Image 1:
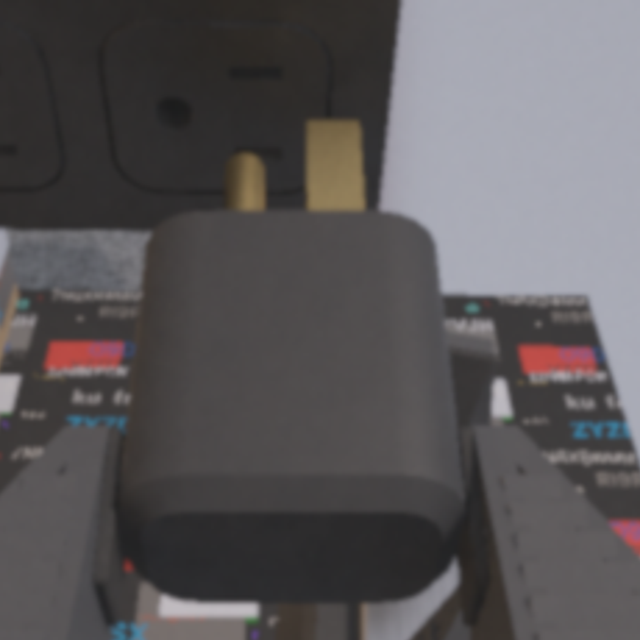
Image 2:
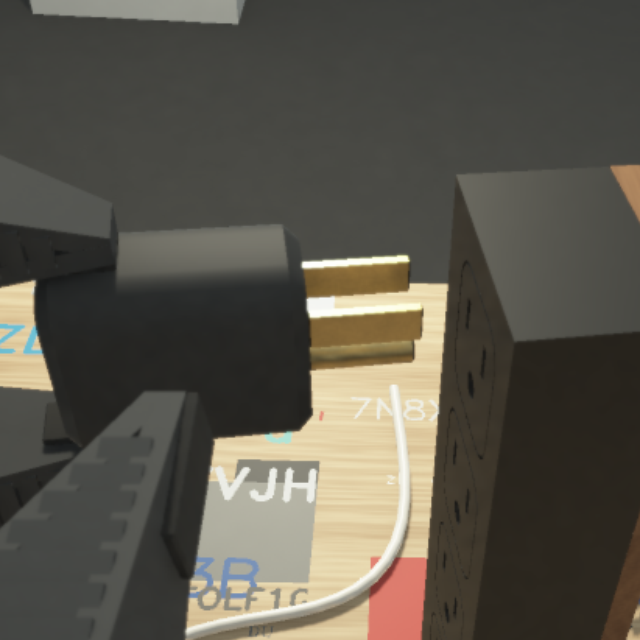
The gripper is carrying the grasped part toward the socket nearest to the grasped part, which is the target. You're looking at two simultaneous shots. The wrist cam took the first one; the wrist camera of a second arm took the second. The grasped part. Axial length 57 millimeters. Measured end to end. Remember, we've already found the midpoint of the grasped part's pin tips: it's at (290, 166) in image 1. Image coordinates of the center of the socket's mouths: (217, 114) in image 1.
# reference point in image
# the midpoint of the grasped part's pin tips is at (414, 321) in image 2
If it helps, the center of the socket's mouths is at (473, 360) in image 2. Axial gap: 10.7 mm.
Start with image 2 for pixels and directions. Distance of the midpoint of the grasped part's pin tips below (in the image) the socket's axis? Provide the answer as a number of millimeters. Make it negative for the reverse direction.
-7.5
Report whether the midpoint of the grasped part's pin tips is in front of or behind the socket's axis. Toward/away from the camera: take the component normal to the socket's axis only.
In front
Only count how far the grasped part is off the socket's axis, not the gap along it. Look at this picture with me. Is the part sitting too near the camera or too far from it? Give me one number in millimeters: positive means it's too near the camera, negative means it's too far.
+6.1 mm
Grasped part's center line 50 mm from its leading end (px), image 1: (291, 497)
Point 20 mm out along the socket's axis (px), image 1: (211, 219)
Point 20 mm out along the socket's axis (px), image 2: (359, 370)
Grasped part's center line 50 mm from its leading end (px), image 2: (104, 344)
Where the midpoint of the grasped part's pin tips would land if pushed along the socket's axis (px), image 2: (477, 316)
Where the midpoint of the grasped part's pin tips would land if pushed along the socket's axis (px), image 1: (290, 112)
